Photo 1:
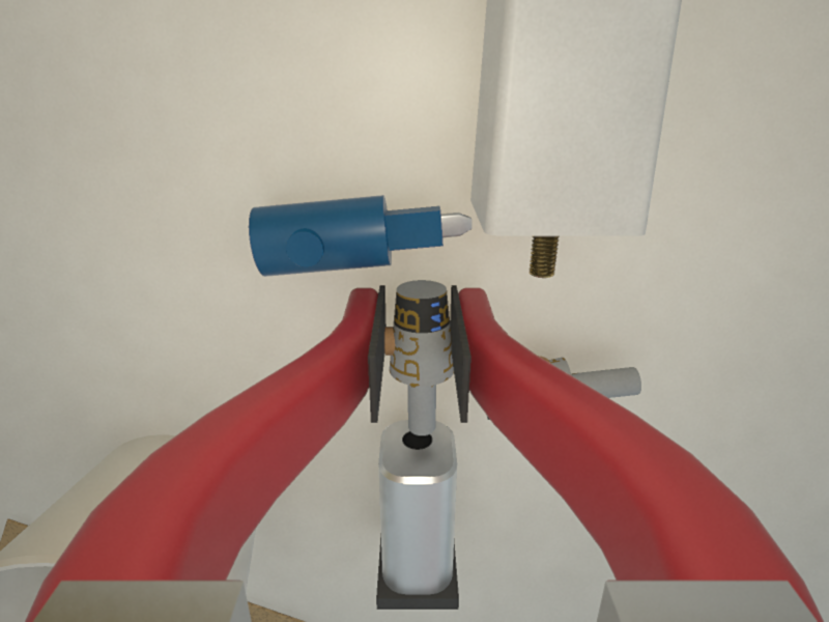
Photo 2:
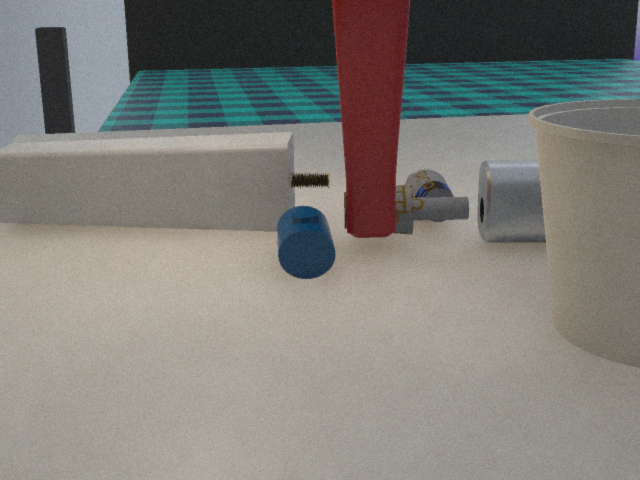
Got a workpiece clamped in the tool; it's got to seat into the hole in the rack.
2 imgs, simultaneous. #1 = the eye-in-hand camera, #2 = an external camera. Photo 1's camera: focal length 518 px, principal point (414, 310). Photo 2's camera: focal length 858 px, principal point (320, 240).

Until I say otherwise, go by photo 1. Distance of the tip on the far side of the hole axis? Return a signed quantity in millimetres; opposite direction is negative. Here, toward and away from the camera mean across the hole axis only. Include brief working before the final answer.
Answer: Photo 1: tip at (422, 427), hole at (417, 439)
Photo 2: tip at (467, 208), hole at (481, 210)
Let g be the gap along the axis, d the offset away from photo 1's camera, and s the offset to the right in photo 1
s ≈ 1.3 mm
In photo 1 it looks 3.2 mm out along the axis: 0.78 g + 0.63 d = 3.2
In photo 2 it looks -0.7 mm across the axis (down is positive): 0.97 d - 0.25 s = -0.7
Solving: g = 4.4 mm, d = -0.4 mm
Answer: -0.4
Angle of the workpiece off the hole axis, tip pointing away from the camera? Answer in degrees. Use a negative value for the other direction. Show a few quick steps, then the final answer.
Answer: Tip at (422, 427)
30 mm back along its center line: (421, 328)
If it were straight, that would be at (422, 329)
The difference has a component of 0.8 px away from the camera
At about 1.82 px/mm, that's 0.8 / 1.82 = 0.4 mm
Its back end leans asin(0.4 / 30) = 1° that way, so its tip points toward the camera
Answer: -1
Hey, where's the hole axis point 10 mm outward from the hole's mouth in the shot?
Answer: (417, 409)
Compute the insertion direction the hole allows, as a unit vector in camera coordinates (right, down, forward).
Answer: [0.00, 0.91, 0.42]
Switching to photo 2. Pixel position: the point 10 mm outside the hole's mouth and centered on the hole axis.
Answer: (451, 210)
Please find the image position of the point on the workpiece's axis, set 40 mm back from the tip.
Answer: (346, 210)
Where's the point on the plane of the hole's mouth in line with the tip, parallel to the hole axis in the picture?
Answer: (481, 208)
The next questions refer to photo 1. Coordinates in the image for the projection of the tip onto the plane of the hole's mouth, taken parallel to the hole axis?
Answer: (421, 440)
